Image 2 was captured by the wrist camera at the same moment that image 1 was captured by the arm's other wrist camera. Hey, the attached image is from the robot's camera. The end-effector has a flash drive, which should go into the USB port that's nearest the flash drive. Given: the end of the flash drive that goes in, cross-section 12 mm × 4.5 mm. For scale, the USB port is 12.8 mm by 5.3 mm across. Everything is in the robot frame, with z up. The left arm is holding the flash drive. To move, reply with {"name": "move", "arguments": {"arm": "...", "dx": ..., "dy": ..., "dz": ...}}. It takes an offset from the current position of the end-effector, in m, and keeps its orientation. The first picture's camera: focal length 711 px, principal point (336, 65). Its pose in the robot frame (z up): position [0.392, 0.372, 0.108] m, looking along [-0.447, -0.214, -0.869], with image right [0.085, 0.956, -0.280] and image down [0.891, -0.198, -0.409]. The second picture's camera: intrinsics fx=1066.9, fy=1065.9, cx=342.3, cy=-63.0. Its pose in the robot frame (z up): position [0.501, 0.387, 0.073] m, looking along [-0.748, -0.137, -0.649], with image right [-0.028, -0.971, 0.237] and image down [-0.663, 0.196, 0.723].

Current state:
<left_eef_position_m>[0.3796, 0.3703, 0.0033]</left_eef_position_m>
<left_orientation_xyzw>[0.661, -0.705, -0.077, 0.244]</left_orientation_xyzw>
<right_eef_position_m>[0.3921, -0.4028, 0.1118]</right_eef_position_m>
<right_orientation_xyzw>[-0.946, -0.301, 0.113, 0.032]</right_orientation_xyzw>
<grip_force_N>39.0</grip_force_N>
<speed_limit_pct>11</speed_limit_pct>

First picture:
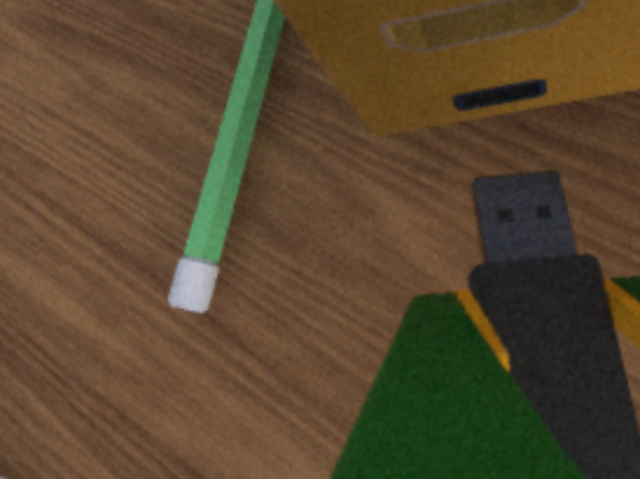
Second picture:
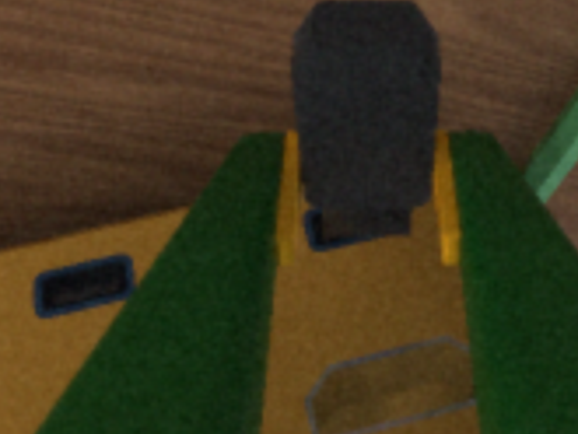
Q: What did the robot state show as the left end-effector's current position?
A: [0.3796, 0.3703, 0.0033]

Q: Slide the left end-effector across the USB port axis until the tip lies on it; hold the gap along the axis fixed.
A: {"name": "move", "arguments": {"arm": "left", "dx": 0.0000, "dy": 0.0004, "dz": -0.0087}}
